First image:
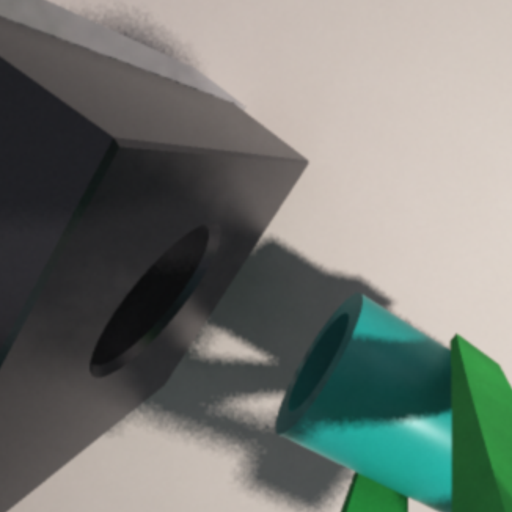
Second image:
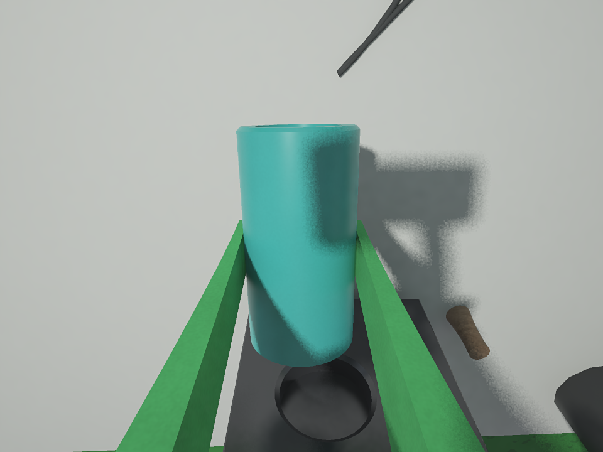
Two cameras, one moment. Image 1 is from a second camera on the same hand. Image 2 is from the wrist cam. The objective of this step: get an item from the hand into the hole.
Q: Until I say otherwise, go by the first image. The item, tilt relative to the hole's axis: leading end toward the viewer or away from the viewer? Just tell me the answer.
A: Toward
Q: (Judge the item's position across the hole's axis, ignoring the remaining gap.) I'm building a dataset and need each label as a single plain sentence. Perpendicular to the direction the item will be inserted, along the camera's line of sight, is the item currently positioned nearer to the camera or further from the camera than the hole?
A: It is positioned nearer to the camera.
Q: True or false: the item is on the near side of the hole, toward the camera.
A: True
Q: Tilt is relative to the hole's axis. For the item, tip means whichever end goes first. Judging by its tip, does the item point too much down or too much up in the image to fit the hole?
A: down
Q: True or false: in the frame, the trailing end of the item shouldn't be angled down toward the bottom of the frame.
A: False
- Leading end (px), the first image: (317, 360)
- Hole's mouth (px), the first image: (161, 299)
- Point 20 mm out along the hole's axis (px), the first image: (234, 347)
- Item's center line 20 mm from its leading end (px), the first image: (385, 398)
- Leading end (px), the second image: (301, 331)
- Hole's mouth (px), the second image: (325, 390)
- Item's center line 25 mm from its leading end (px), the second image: (300, 272)
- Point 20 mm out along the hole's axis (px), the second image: (327, 359)
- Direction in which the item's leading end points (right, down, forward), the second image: [0.02, 0.95, 0.31]
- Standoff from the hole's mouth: 38.2 mm
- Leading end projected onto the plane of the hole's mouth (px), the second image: (301, 395)
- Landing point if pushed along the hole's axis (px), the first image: (178, 265)
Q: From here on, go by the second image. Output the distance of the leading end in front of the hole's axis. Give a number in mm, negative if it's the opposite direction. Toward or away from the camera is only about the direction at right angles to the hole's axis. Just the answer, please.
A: +3.3
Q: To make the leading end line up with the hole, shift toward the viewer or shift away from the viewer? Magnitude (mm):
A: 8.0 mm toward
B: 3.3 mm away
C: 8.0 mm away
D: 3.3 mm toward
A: B
